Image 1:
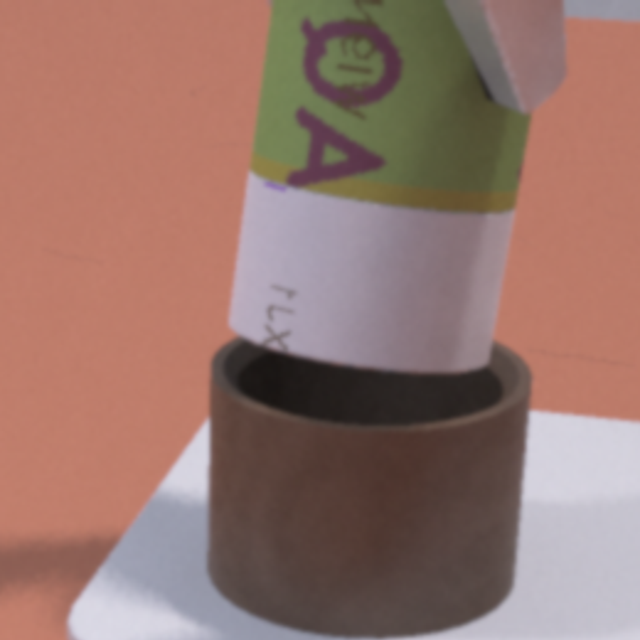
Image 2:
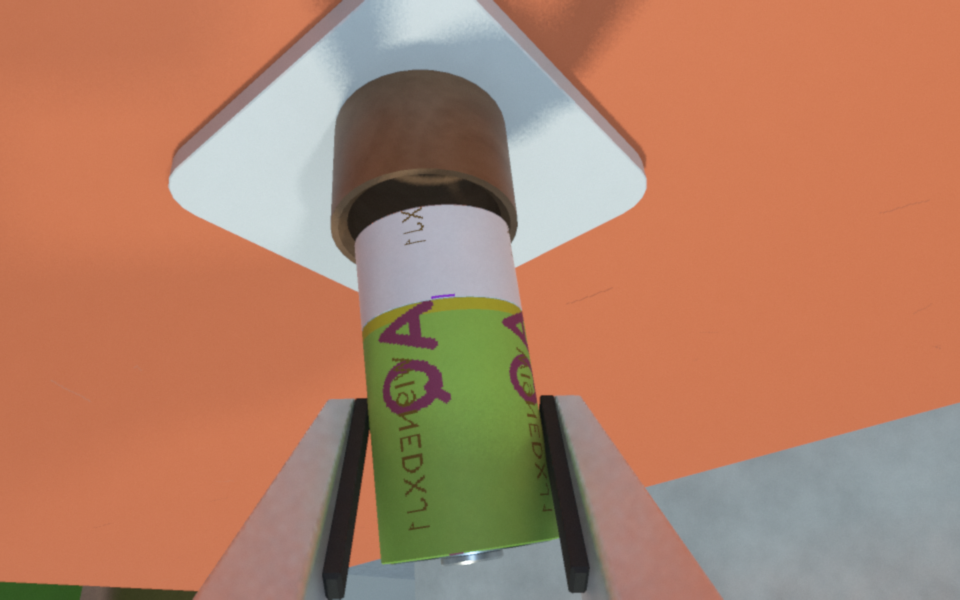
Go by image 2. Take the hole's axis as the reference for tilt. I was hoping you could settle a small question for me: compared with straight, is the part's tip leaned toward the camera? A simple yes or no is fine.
Yes

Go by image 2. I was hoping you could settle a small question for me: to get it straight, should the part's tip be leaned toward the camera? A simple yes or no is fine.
No

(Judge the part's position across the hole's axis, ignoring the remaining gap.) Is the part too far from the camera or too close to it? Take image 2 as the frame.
Too close to the camera, by 0.9 mm.

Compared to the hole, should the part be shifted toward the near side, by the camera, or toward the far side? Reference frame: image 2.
Toward the far side, 0.9 mm.

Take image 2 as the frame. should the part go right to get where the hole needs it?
no

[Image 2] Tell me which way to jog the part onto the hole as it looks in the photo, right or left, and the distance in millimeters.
Left, 1.1 millimeters

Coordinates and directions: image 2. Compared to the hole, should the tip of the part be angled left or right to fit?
Right.

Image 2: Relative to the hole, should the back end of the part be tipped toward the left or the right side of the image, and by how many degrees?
Toward the left side, 4 degrees
